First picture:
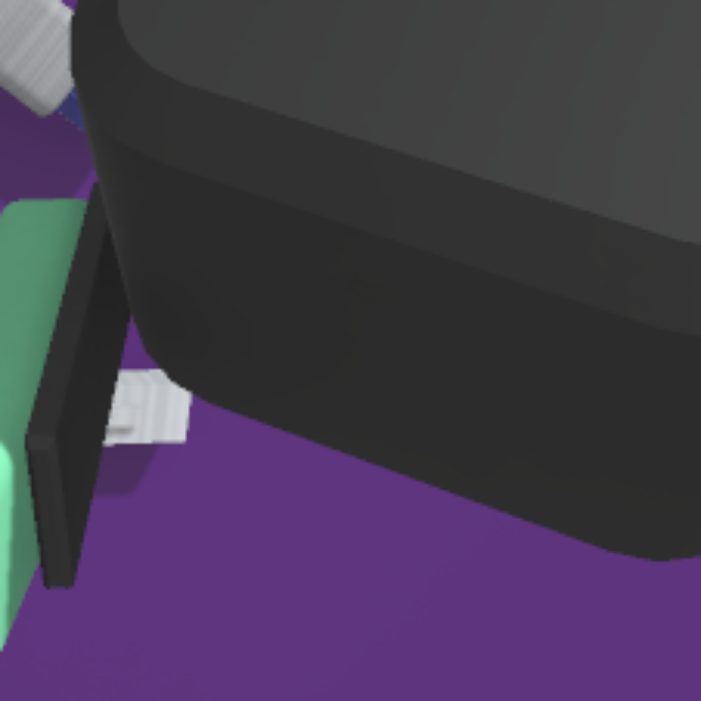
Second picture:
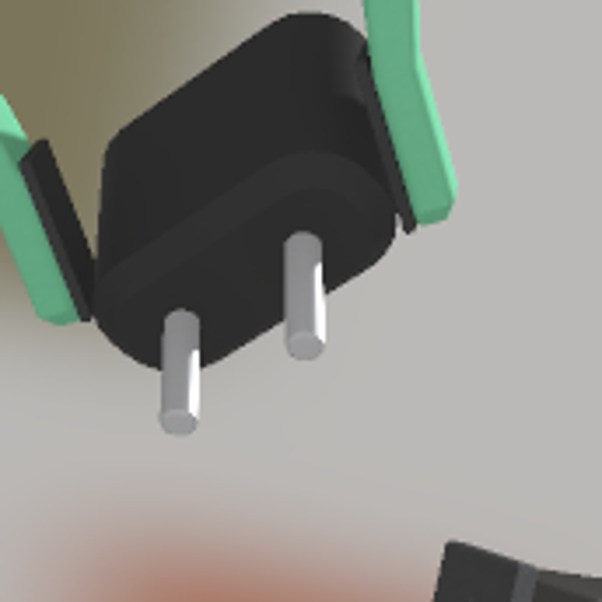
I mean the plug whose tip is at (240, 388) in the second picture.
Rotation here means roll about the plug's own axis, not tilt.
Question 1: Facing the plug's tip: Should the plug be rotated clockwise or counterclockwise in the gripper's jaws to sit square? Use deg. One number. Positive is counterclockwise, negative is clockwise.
-20

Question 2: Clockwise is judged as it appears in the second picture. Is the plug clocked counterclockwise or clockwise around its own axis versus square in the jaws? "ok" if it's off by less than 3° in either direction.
Counterclockwise

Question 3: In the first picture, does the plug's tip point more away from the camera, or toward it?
Away

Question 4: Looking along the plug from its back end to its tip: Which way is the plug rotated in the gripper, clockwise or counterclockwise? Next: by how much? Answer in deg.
20° clockwise

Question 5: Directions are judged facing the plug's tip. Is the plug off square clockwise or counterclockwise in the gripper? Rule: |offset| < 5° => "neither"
Counterclockwise
